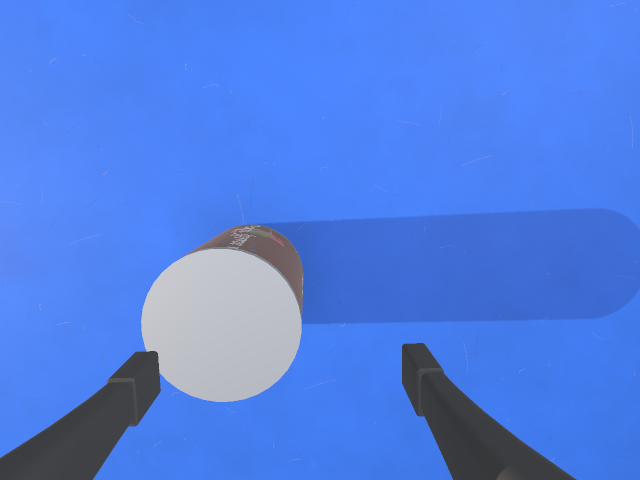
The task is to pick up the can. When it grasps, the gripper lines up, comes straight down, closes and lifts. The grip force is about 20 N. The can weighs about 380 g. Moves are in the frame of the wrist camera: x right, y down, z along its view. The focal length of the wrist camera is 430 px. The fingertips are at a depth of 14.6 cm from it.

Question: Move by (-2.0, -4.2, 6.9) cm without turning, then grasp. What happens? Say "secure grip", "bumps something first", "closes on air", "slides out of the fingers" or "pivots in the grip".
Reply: slides out of the fingers
